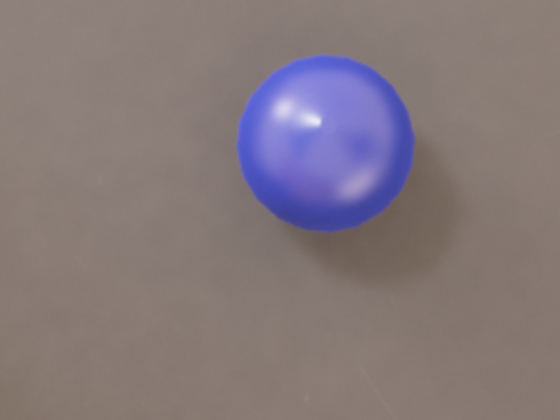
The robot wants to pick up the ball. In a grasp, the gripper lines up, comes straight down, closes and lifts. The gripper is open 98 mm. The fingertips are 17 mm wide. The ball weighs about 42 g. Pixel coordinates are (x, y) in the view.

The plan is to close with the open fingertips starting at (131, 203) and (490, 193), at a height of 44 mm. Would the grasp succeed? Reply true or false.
false
